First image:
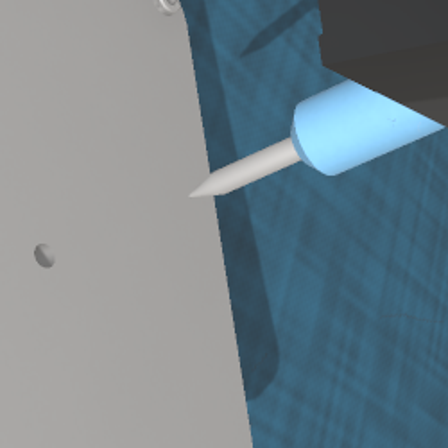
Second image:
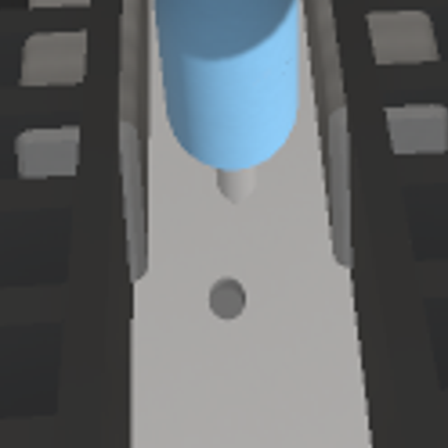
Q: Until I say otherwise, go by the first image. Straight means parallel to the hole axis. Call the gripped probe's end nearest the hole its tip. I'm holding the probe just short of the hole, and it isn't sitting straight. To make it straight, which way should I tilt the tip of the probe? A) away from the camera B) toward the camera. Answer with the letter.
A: A
